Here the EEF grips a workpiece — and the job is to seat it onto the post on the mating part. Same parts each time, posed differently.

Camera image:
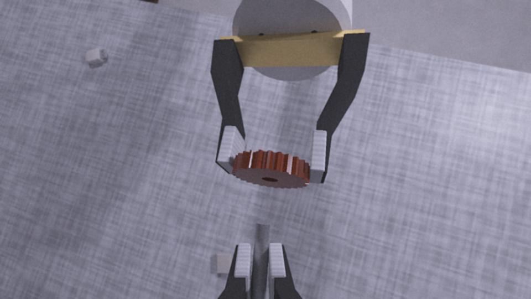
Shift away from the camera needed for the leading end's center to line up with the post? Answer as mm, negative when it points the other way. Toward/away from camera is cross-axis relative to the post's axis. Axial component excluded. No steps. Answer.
-0.3
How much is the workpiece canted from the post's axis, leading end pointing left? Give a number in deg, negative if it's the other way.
3
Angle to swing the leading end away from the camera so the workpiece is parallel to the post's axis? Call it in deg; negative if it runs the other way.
16
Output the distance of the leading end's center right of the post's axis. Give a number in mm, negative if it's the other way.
1.6
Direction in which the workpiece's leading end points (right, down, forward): [-0.15, 0.93, -0.34]

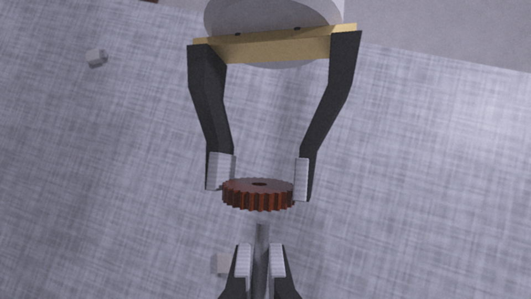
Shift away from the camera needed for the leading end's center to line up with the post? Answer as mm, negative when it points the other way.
-8.3
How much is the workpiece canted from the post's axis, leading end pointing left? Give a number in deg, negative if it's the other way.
-2
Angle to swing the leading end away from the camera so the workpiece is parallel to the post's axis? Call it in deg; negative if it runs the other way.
-8
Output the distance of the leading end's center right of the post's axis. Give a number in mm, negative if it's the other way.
-3.8
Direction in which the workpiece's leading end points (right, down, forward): [-0.05, 1.00, 0.08]

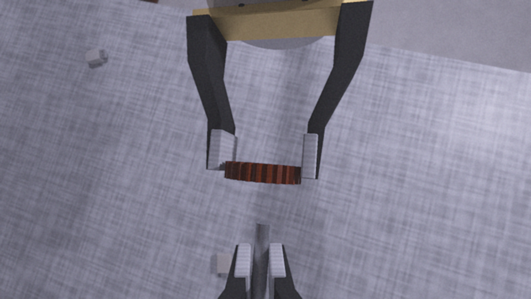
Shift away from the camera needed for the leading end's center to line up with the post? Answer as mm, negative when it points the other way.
-1.1
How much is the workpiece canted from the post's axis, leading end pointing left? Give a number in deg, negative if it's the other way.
0
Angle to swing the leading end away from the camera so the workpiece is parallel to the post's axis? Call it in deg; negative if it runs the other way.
0
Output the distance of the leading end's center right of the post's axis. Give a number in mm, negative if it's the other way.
-2.5
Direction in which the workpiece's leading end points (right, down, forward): [-0.08, 0.99, -0.06]

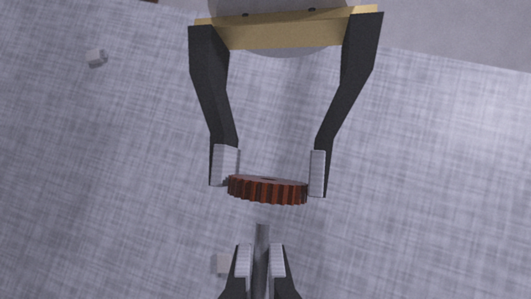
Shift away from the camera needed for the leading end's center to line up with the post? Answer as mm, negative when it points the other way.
2.4
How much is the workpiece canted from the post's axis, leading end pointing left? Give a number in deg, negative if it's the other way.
2
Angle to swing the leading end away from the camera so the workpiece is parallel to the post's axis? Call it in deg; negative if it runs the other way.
-2
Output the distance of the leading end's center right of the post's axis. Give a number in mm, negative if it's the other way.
0.5
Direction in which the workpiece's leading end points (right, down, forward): [-0.11, 0.99, -0.03]

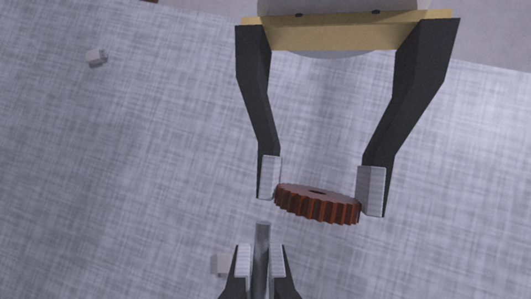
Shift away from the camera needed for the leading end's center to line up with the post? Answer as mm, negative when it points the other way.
3.4
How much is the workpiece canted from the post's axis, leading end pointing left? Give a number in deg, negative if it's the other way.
6
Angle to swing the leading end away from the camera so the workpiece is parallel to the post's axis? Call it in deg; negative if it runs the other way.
-3
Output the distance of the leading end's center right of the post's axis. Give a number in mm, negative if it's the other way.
25.8
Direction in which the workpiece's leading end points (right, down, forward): [-0.17, 0.98, 0.02]

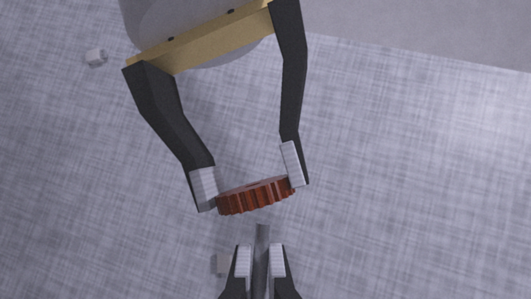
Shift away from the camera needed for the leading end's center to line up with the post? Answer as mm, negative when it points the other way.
2.1
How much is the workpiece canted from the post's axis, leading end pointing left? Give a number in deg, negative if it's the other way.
-21
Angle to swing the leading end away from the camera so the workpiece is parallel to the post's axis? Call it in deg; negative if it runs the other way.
-1
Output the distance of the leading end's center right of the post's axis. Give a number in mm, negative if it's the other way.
-4.2
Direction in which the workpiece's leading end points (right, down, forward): [0.28, 0.96, -0.04]

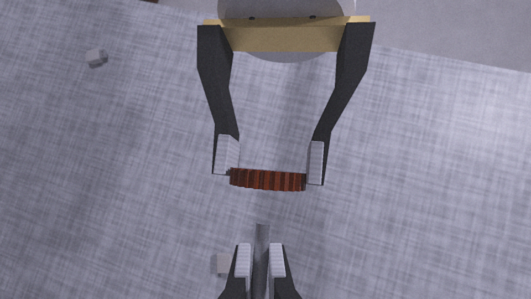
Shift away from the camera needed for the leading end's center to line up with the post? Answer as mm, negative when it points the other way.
-2.8
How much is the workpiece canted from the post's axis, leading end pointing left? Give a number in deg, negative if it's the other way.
0
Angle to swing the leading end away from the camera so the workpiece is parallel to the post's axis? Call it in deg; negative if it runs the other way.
0
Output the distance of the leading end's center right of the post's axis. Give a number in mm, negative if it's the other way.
0.3
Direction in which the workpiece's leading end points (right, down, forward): [-0.08, 0.99, -0.06]

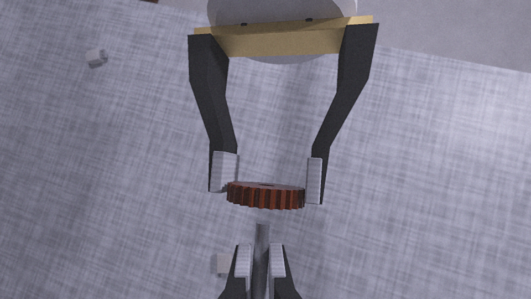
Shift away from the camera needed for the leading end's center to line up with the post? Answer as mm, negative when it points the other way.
0.0
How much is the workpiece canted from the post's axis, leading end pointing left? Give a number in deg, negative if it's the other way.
0
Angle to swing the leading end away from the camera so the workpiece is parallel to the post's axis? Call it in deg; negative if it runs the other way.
0
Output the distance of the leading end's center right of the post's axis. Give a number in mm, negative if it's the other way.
0.0
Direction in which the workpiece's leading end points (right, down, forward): [-0.08, 0.99, -0.06]
